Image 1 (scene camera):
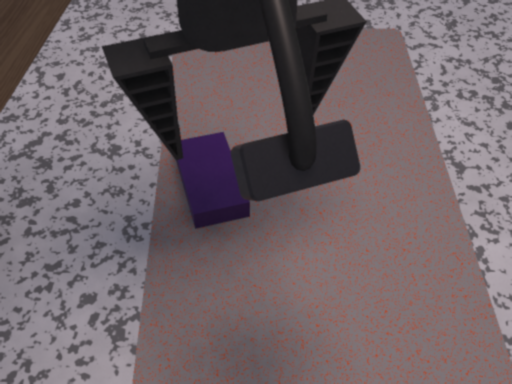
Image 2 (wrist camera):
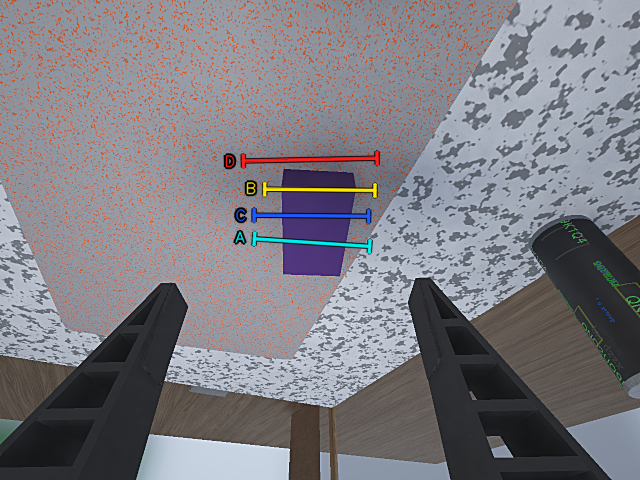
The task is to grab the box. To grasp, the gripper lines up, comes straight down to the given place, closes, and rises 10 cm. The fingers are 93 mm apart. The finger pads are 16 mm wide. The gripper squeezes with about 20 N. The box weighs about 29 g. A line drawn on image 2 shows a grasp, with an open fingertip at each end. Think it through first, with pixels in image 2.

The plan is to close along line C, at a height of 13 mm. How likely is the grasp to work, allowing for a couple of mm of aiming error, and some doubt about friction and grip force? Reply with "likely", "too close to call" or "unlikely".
Open fingertips: (254, 215) and (368, 216)
Way in: clear.
The fingers overlap it by 9 mm from their tips.
Width at the pads: 53 mm
Once gripped, the pads press on it head-on.
Weight: about 29 g
Center of mass: (314, 228), 16 mm horizontally from the middle of where it's gripped
The pads can hold that.
Answer: likely
